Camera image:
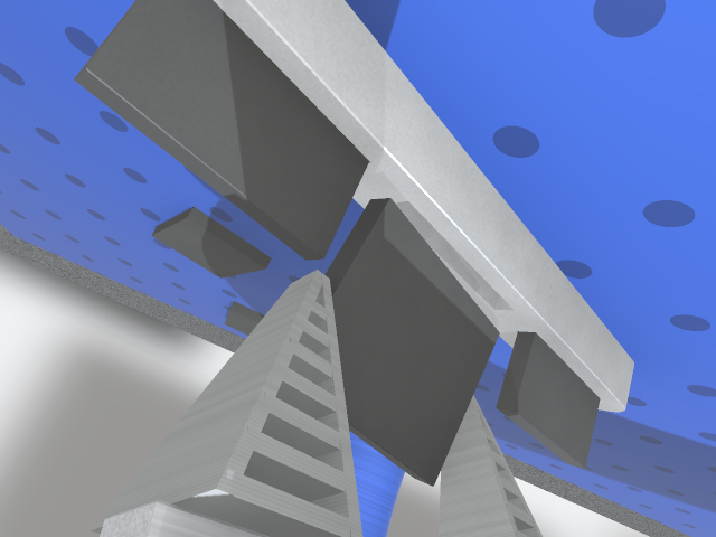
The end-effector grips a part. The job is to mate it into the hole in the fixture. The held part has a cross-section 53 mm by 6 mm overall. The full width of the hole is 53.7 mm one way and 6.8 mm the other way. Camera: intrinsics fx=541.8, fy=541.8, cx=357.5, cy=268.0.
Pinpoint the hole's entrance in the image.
(456, 262)

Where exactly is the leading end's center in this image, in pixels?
(441, 272)

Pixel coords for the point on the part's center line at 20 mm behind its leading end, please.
(405, 343)

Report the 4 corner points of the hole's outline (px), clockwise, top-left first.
(387, 204), (408, 201), (514, 310), (494, 309)

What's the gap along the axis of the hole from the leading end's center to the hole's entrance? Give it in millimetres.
10.7 mm

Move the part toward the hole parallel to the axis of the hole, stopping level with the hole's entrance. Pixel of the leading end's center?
(455, 235)

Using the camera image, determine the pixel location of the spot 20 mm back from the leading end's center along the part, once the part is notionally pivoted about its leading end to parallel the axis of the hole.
(414, 347)

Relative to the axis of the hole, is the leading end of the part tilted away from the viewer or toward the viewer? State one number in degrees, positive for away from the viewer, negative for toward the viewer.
1

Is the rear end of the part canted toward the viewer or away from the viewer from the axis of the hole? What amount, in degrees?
toward, 1°

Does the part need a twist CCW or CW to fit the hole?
It needs a 2° twist CCW.

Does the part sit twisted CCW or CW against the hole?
It sits twisted 2° CW.

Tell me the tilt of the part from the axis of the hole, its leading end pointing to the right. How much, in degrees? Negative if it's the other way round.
6

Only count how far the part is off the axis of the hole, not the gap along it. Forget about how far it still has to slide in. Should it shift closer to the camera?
No
